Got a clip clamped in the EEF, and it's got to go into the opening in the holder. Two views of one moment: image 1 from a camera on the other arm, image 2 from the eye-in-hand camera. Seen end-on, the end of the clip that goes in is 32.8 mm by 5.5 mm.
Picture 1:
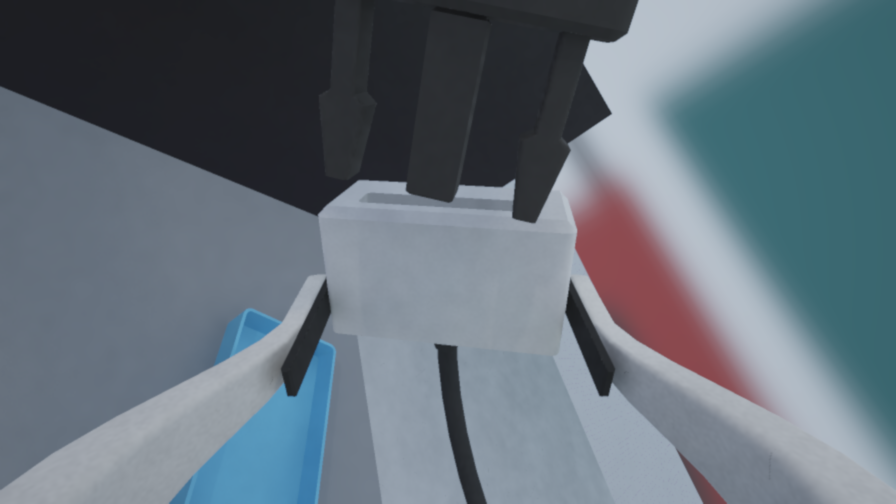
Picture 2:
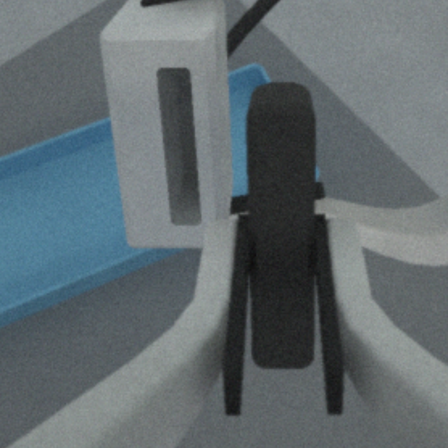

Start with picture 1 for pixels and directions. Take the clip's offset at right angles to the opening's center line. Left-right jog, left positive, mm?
-2.4 mm
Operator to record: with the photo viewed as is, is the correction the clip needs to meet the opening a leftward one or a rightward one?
Rightward
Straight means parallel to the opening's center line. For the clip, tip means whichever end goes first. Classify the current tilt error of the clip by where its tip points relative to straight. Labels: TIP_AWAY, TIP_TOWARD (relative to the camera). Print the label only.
TIP_AWAY
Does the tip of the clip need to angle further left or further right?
Further right
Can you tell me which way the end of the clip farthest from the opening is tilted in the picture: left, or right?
Right
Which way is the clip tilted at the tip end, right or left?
Left
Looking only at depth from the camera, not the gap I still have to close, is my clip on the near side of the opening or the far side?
It's on the near side.
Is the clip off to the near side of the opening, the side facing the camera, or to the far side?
near
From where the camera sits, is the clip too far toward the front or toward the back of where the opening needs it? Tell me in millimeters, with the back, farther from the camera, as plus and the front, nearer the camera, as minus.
-19.5 mm
